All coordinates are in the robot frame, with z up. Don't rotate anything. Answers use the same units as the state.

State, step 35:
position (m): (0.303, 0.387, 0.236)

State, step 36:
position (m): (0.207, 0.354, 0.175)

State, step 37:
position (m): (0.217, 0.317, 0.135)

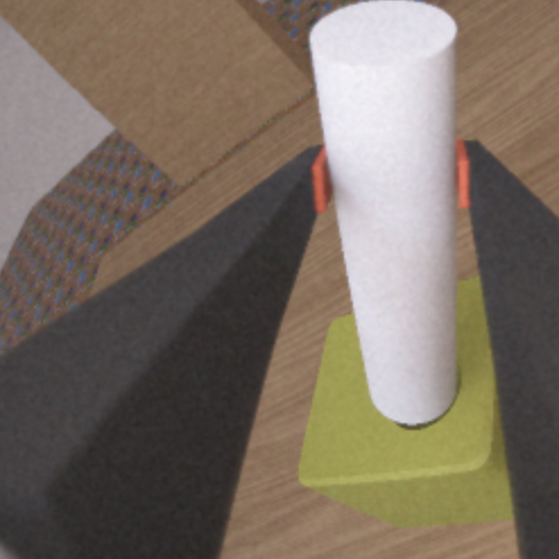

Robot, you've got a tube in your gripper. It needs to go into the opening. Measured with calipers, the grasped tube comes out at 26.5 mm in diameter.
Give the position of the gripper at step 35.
(0.303, 0.387, 0.236)

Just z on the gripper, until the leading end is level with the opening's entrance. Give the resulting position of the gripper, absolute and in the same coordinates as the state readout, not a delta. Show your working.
Now at (0.217, 0.317, 0.135)
Move by (0.000, 0.000, -0.008)
x: 0.217 + 0.000 = 0.217
y: 0.317 + 0.000 = 0.317
z: 0.135 - 0.008 = 0.127
Answer: (0.217, 0.317, 0.127)

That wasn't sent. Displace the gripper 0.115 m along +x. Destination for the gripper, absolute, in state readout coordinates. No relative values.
(0.332, 0.317, 0.135)
